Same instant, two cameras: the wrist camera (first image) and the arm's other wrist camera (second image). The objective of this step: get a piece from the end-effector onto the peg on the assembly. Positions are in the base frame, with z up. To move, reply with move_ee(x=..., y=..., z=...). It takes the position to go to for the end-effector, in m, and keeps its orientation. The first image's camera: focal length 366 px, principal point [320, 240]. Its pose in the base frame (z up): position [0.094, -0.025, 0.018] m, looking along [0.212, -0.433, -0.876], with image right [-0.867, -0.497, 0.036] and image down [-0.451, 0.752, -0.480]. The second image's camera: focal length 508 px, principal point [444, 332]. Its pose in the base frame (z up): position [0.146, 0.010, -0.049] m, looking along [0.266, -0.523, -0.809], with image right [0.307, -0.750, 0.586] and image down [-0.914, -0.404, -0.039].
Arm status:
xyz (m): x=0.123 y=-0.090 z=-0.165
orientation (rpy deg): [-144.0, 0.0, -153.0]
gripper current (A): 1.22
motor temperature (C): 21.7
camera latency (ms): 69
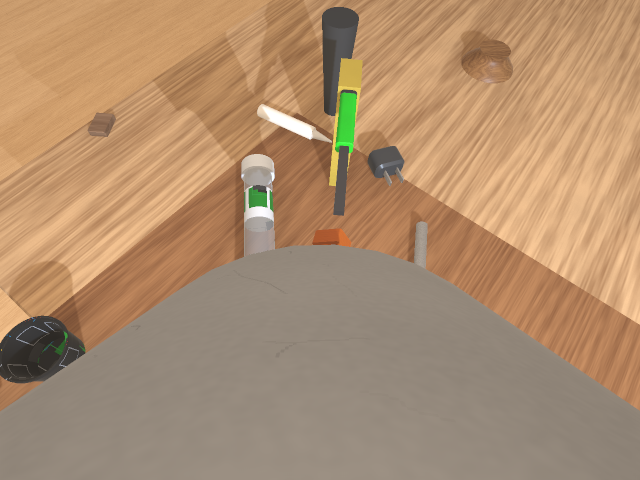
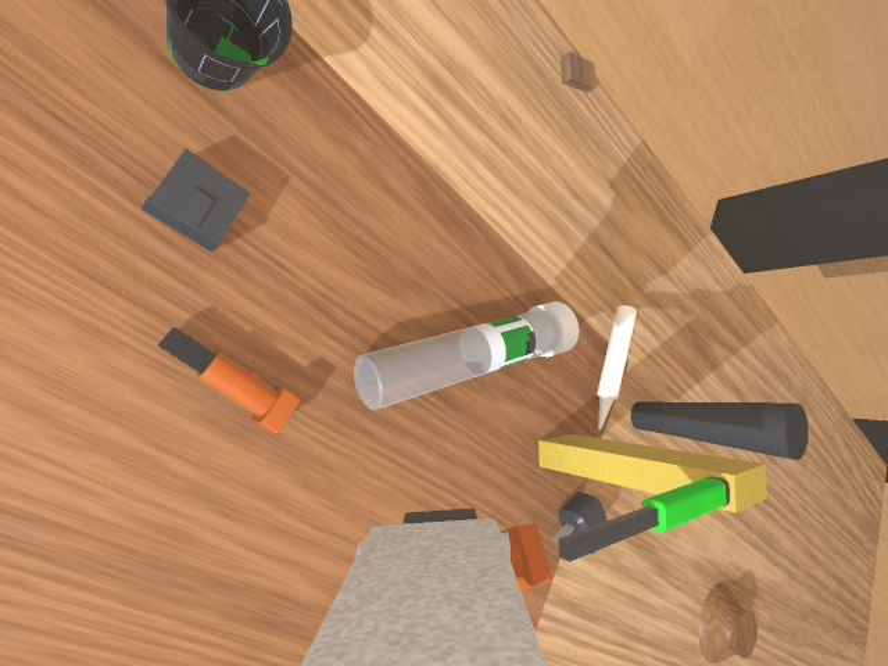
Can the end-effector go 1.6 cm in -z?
move_ee(x=0.123, y=-0.090, z=-0.181)
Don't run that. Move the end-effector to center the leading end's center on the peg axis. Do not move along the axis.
move_ee(x=0.121, y=-0.091, z=-0.164)
